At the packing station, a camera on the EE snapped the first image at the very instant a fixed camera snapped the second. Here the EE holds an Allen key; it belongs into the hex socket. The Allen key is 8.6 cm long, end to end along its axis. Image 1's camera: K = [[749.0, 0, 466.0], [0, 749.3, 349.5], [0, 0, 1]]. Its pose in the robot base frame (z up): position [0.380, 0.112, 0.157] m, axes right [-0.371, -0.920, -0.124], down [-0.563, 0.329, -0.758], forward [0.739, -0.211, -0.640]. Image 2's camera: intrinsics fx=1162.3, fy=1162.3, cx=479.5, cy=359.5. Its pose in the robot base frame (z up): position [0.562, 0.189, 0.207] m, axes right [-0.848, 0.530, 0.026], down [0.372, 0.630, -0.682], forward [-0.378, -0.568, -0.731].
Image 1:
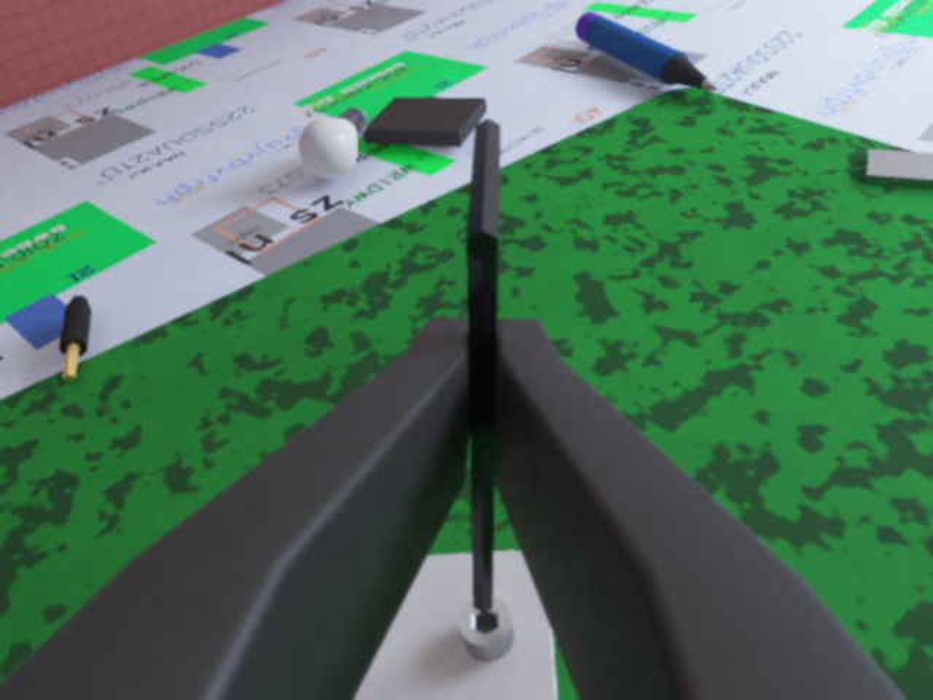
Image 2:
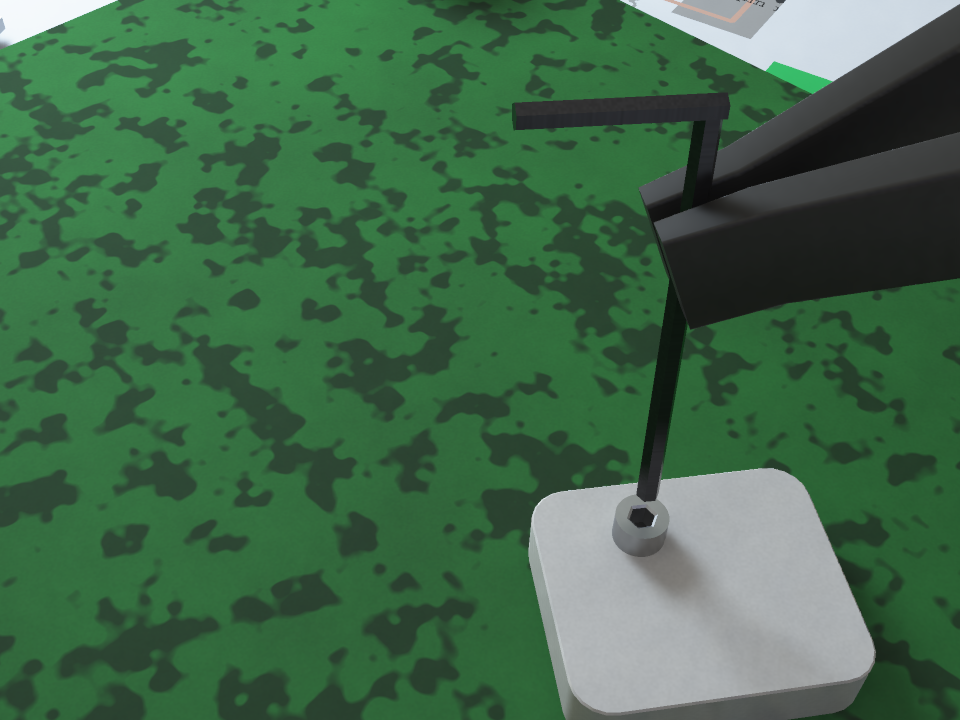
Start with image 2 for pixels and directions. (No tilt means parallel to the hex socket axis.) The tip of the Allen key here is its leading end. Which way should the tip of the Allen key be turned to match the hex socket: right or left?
Left
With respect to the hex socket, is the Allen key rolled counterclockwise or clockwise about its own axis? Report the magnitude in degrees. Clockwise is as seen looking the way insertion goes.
Clockwise, 2°
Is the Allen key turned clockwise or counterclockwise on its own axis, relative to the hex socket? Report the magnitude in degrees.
Clockwise, 2°
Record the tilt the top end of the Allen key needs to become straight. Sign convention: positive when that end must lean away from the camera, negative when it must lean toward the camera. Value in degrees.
-6°
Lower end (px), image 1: [483, 603]
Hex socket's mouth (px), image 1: [485, 620]
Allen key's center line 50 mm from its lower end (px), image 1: [482, 426]
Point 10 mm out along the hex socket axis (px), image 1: [479, 593]
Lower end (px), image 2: [647, 494]
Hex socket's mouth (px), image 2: [642, 516]
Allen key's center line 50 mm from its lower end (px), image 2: [680, 288]
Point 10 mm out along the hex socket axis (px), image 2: [649, 485]
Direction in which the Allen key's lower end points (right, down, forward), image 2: [-0.02, 0.76, 0.65]
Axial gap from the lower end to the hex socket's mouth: 6.6 mm
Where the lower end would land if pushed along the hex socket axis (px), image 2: [642, 514]
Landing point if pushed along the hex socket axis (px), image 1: [486, 621]
